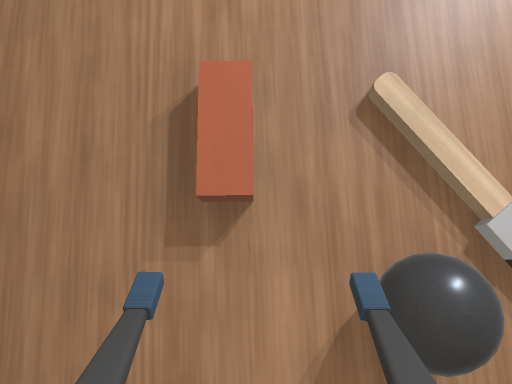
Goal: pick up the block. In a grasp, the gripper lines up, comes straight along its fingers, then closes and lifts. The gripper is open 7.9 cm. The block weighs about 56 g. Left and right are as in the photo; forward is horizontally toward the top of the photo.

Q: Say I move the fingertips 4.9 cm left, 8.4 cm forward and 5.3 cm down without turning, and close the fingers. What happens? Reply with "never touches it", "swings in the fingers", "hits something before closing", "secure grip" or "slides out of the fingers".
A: hits something before closing

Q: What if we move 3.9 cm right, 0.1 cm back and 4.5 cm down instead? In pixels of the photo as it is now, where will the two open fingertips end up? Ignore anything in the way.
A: (255, 274) and (400, 275)

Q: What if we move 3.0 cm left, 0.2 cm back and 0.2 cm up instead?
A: (90, 283) and (279, 283)

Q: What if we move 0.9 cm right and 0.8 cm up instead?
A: (180, 278) and (376, 279)

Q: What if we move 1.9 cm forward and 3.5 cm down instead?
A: (182, 237) and (331, 237)

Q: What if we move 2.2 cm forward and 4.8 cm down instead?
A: (186, 234) and (326, 235)

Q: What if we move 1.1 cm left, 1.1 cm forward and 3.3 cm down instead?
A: (158, 253) and (310, 254)

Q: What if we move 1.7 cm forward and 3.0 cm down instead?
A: (180, 241) and (333, 242)

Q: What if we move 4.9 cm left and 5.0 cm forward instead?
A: (59, 164) and (234, 165)
